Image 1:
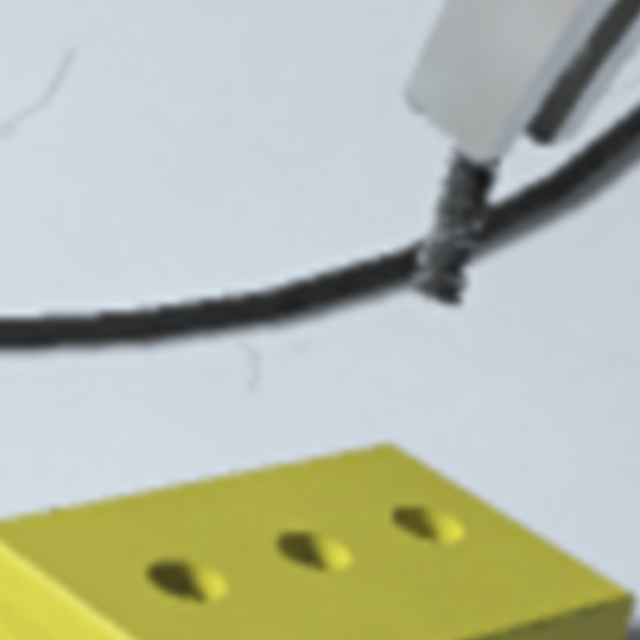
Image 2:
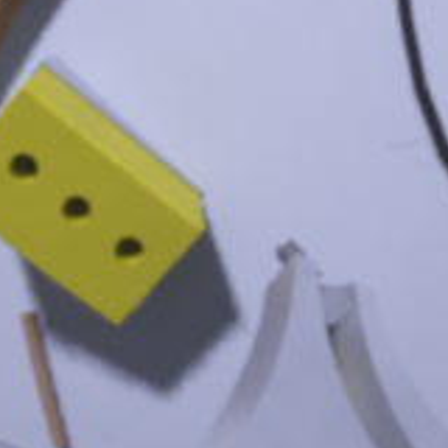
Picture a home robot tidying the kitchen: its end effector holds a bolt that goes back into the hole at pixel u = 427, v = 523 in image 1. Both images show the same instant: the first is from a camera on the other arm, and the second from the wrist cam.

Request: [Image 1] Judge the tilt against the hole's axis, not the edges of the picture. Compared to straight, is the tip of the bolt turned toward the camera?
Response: Yes
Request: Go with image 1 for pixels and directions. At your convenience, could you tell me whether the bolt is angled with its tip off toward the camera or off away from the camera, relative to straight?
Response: Toward
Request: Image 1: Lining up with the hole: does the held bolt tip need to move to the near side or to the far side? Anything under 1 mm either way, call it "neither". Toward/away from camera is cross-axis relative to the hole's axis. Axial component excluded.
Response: Near side
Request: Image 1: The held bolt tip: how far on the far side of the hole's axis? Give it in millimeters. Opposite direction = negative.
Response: 31.1
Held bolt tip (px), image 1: [435, 298]
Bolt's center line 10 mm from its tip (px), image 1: [466, 191]
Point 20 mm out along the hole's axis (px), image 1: [490, 298]
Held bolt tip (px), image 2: [287, 250]
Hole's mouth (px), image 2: [129, 250]
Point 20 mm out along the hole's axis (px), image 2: [124, 294]
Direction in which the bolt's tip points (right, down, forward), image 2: [-0.29, -0.27, 0.92]
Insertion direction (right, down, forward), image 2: [-0.15, -0.24, 0.96]
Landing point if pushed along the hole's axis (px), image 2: [280, 235]
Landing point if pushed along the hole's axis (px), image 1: [414, 377]
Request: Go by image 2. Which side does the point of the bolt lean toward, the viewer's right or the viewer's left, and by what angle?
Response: The viewer's left, 8°
